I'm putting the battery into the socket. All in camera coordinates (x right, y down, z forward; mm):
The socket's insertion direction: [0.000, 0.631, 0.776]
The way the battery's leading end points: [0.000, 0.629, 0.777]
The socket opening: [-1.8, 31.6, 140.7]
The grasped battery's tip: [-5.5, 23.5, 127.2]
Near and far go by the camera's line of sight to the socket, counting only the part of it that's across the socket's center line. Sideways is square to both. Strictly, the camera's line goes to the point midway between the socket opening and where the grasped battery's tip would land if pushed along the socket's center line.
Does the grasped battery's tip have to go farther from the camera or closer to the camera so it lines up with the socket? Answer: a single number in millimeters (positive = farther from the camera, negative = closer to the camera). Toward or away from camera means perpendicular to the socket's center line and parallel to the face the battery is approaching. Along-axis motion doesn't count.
+2.0

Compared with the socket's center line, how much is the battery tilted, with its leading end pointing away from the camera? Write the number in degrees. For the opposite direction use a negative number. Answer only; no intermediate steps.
+0.2

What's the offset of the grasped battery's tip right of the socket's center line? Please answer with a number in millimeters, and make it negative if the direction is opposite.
-3.9
